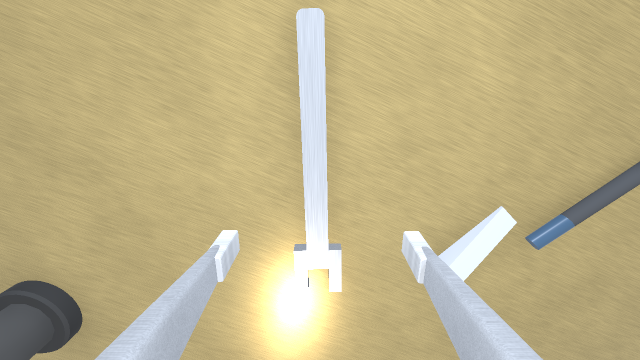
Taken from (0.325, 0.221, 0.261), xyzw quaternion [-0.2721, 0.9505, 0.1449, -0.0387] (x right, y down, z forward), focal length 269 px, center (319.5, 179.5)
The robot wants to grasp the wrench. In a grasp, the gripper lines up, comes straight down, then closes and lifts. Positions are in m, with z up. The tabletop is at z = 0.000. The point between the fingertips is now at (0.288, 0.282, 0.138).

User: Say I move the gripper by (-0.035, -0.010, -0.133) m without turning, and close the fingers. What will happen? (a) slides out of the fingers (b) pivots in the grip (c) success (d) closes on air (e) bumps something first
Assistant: e

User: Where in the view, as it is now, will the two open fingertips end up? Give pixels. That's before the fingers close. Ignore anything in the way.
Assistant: (313, 181) and (398, 182)
